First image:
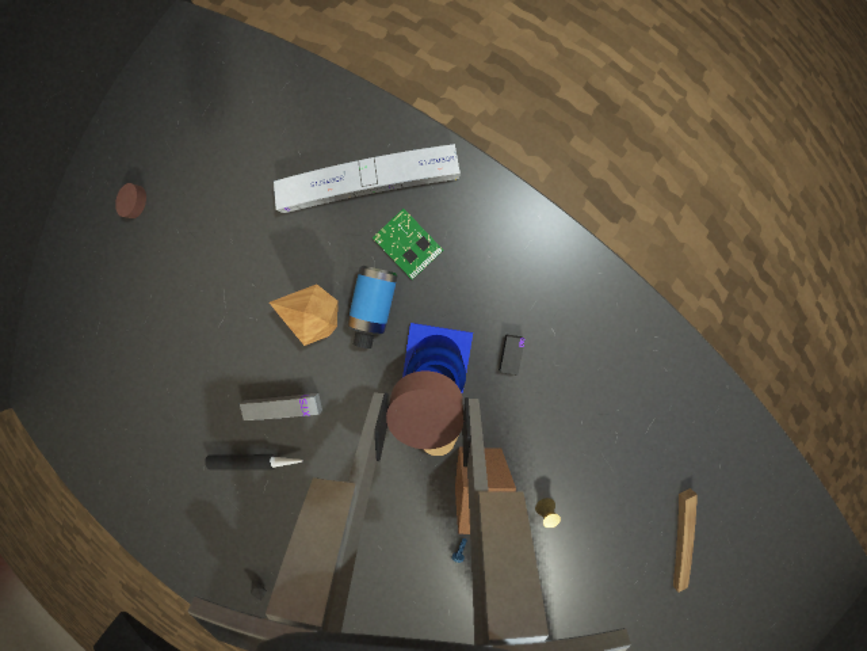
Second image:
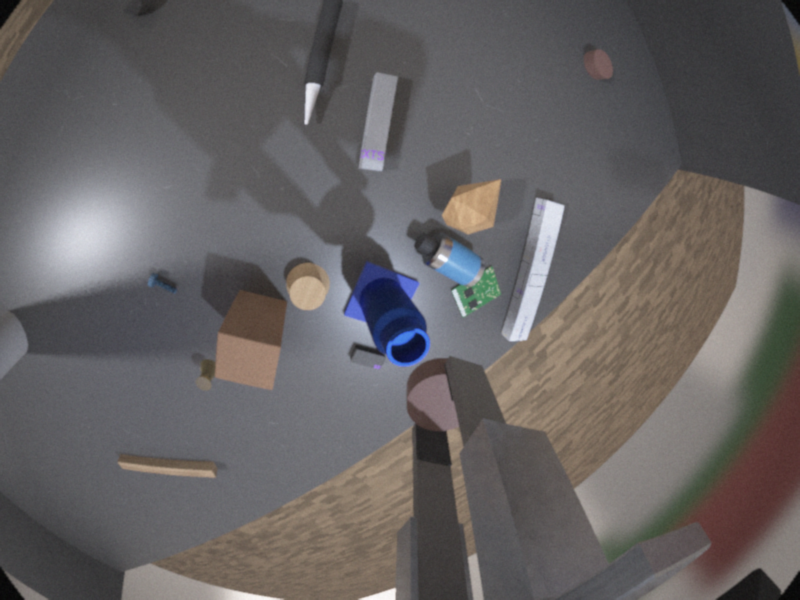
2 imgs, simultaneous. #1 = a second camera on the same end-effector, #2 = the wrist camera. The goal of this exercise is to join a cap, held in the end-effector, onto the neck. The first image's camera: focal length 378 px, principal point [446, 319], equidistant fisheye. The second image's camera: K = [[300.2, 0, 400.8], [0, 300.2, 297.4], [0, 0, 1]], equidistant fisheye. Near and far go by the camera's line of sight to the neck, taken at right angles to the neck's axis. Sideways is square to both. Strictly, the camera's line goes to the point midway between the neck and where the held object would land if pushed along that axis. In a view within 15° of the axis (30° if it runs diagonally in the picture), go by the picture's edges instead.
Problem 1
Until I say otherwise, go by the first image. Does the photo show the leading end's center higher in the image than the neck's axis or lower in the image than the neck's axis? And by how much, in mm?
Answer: Higher, 3 mm
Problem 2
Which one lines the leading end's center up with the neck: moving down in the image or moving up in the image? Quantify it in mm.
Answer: Down, 3 mm
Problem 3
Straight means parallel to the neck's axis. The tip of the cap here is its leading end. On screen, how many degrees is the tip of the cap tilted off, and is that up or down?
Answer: 18°, up
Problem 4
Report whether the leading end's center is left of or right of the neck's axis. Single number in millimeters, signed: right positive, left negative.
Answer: -4
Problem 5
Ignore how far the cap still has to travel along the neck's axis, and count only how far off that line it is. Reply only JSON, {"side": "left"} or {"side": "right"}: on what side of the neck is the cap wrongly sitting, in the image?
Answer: {"side": "left"}
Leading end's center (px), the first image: [426, 401]
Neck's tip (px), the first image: [435, 384]
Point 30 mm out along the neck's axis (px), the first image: [434, 399]
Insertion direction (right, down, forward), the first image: [-0.01, -0.09, 1.00]
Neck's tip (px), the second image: [408, 348]
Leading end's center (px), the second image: [440, 386]
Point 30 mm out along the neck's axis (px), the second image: [424, 377]
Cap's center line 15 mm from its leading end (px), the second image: [442, 404]
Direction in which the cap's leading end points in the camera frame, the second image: [0.02, -0.31, 0.95]
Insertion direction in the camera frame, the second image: [-0.27, -0.40, 0.88]
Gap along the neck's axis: 42 mm
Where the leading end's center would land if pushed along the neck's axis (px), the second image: [414, 343]
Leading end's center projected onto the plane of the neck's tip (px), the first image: [429, 379]
